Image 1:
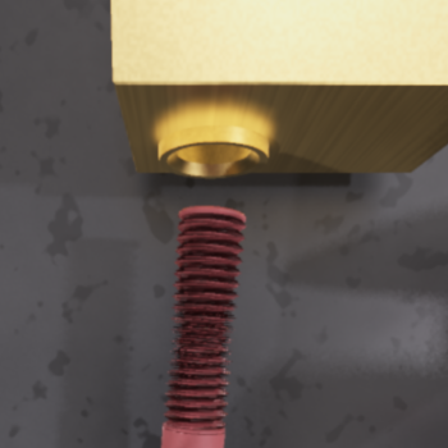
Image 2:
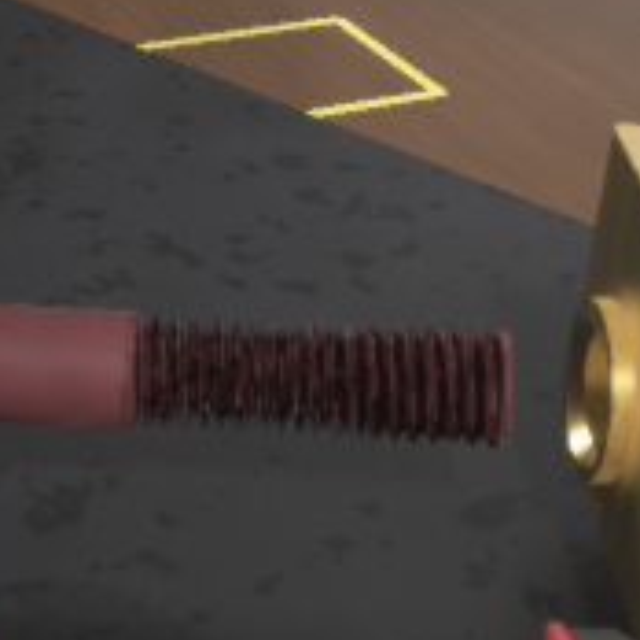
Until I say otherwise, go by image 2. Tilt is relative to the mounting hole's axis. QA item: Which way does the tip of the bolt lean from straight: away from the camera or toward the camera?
The tip leans 4.1° toward the camera.

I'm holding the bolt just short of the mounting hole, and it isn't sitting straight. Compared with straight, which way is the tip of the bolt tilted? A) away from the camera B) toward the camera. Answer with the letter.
B

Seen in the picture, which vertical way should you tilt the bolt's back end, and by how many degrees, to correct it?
Down, 2.2°

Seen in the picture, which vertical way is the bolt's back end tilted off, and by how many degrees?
Up, 2.2°
